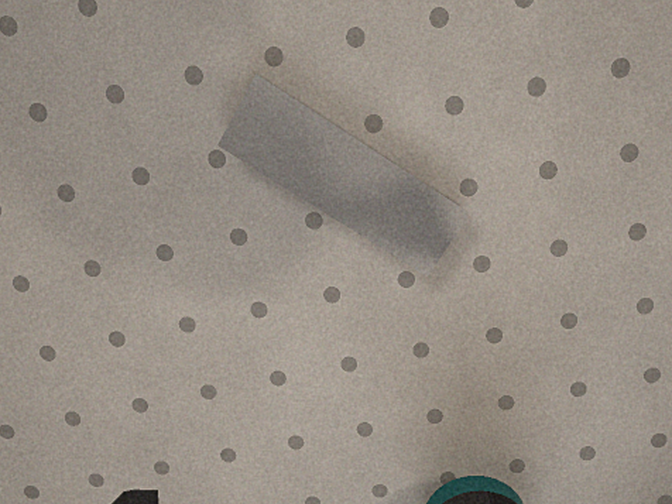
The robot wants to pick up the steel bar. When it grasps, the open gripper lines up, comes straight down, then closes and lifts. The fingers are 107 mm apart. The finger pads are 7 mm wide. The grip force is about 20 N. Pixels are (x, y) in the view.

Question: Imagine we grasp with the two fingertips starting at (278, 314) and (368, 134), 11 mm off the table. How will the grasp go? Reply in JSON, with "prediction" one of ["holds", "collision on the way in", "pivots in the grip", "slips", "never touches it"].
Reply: {"prediction": "holds"}
